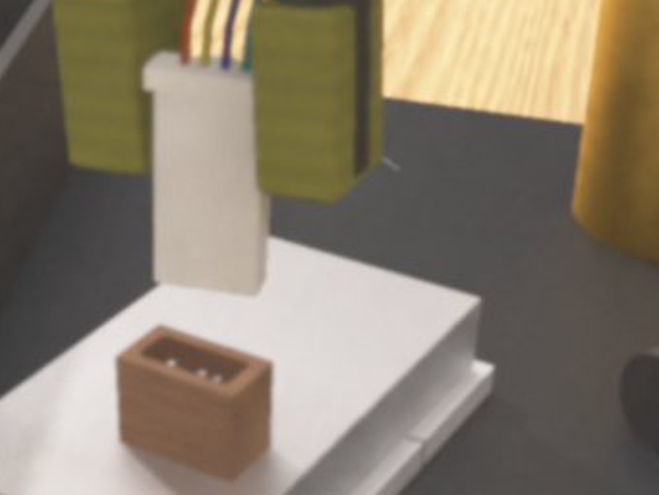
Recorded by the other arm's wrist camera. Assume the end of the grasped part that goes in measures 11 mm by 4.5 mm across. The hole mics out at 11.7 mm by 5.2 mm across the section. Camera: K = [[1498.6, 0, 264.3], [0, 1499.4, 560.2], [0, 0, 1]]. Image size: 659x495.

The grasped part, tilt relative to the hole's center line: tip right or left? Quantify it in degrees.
left, 1°
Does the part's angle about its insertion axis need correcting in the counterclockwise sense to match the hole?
No.
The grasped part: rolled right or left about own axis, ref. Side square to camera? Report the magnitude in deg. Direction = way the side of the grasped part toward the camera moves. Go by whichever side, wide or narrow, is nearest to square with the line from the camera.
left, 14°
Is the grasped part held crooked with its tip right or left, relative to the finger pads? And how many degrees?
left, 4°
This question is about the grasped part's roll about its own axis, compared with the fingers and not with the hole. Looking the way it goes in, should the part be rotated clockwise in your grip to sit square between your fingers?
Yes
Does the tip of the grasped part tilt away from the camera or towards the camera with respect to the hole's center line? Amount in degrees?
towards, 2°
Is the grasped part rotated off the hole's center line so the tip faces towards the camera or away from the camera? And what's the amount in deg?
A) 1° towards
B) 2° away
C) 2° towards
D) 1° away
C
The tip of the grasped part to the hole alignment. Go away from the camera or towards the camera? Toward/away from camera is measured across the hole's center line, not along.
away
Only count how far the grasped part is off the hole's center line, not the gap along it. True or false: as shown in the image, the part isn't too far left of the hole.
True
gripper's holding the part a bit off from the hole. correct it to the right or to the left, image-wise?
to the left
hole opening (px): [194, 359]
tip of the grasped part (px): [210, 281]
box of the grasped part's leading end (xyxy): [153, 265, 267, 298]
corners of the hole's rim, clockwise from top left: [136, 354], [163, 334], [252, 363], [227, 385]
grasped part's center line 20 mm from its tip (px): [214, 90]
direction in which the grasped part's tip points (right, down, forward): [-0.04, 0.80, 0.60]
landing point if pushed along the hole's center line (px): [210, 370]
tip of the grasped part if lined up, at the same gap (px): [193, 270]
